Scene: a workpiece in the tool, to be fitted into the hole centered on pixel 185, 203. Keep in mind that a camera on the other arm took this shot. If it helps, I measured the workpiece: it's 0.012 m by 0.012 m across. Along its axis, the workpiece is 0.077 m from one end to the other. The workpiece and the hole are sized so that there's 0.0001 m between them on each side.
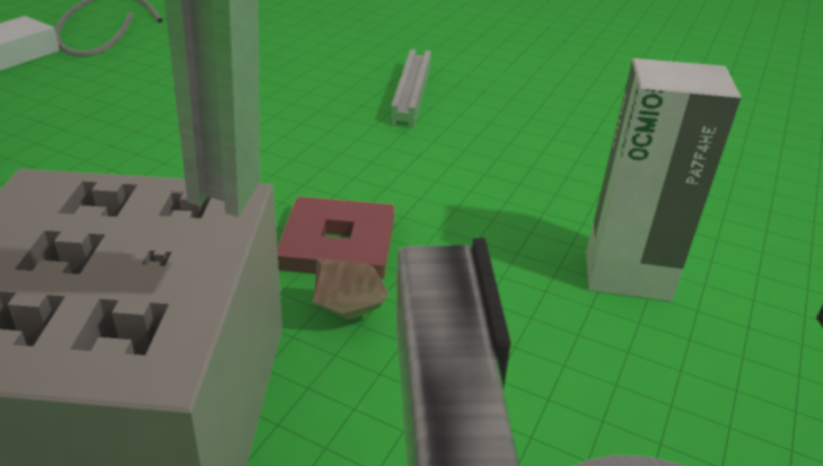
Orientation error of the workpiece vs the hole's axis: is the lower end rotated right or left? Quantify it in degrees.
left, 1.5°
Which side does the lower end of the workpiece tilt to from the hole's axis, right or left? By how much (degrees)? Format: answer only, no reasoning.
left, 1.5°
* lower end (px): (224, 192)
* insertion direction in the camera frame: [-0.01, 0.82, 0.57]
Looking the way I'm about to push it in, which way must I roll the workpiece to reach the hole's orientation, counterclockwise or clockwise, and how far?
Counterclockwise, 11.3°.
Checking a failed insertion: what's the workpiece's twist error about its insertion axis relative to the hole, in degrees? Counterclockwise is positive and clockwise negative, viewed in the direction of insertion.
-11.3°
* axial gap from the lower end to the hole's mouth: 28 mm
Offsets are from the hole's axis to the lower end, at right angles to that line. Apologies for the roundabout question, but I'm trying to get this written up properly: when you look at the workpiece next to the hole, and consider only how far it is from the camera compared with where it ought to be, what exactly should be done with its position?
Move it farther from the camera
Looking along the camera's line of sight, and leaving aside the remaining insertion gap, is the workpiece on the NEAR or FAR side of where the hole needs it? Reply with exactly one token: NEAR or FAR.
NEAR
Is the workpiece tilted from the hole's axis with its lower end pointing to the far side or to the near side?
far side
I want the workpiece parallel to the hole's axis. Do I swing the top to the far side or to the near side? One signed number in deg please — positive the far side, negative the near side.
+13.2
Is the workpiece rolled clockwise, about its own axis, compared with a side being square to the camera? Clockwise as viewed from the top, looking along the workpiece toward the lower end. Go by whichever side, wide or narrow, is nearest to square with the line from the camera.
yes
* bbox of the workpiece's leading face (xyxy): [188, 169, 259, 216]
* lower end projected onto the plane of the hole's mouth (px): (235, 290)
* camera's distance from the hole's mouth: 21.6 cm
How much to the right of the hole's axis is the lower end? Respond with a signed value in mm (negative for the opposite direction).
+10
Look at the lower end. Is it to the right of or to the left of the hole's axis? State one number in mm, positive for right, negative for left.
+10
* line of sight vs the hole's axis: 57.4°
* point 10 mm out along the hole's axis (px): (180, 174)
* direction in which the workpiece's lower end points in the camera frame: [-0.08, 0.67, 0.73]
